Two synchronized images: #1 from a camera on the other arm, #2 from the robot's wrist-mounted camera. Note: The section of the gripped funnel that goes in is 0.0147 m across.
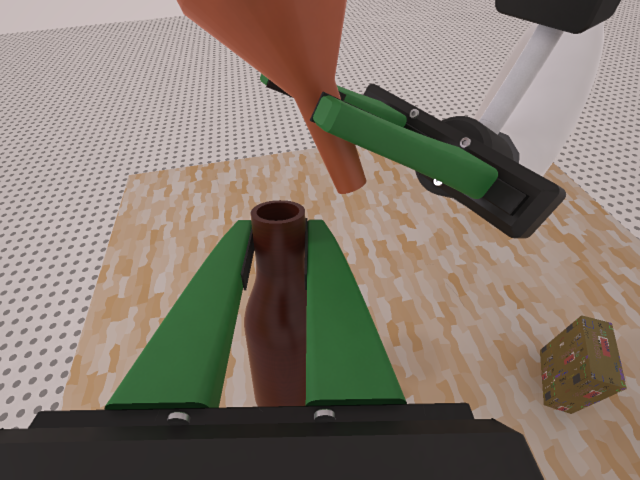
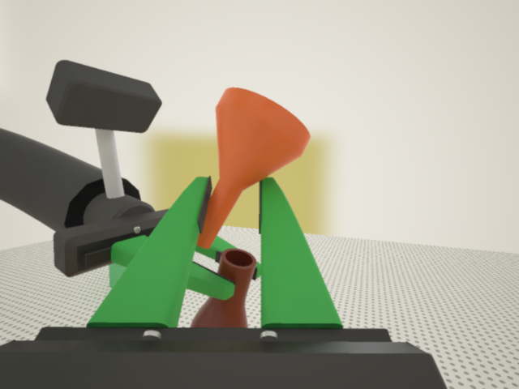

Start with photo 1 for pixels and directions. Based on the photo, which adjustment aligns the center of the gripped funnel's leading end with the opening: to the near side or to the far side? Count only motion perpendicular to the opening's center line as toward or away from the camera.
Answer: far side

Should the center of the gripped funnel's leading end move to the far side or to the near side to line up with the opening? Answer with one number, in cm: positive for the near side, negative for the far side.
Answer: -0.93

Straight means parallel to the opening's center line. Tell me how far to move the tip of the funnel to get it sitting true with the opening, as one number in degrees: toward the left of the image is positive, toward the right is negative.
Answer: 23°

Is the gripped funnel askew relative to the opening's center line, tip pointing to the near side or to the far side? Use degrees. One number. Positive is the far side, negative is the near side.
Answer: -2

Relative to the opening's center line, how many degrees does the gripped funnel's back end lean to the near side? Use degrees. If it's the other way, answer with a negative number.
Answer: -2

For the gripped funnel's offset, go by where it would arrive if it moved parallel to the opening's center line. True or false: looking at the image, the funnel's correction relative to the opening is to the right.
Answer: False

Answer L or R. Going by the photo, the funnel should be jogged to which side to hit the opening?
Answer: L
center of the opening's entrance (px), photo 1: (278, 211)
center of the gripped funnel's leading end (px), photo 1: (351, 186)
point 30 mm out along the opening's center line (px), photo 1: (273, 139)
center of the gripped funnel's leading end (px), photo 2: (199, 243)
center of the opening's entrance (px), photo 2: (239, 258)
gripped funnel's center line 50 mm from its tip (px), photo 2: (242, 163)
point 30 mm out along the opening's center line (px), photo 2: (250, 215)
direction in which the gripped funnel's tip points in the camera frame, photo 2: [-0.47, 0.88, -0.05]
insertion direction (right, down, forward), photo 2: [-0.25, 0.92, 0.29]
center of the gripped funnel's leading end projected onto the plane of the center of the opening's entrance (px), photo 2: (194, 266)
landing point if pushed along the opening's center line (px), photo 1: (349, 220)
